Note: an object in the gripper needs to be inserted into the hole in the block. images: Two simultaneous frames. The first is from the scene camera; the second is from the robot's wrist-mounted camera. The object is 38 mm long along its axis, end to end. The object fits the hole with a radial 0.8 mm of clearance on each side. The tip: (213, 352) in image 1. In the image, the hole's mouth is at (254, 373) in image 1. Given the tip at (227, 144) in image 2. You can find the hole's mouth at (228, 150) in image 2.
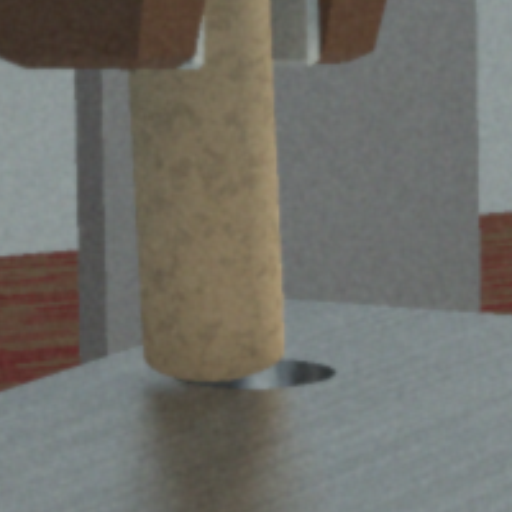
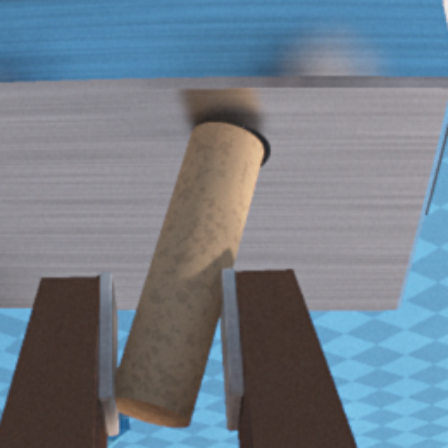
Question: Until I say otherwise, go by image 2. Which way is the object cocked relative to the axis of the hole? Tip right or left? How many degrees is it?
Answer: right, 12.4 degrees
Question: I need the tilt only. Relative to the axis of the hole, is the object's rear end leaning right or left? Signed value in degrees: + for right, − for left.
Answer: -12.4
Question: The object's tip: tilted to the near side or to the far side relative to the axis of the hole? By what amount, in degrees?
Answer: near side, 5.9 degrees
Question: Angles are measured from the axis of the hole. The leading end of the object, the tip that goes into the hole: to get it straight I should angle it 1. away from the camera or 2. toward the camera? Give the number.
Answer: 1
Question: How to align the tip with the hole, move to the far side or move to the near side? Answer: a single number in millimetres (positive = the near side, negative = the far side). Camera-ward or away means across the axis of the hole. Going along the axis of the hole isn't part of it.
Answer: -3
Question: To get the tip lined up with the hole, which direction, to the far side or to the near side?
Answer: far side
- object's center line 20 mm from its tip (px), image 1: (201, 89)
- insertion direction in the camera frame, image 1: [0.02, 1.00, 0.09]
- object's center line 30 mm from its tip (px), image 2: (167, 349)
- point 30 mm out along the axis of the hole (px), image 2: (223, 348)
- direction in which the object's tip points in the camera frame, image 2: [0.26, -0.86, 0.43]
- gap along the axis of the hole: 1 mm
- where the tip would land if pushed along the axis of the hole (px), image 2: (227, 136)
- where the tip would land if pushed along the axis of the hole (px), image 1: (214, 370)
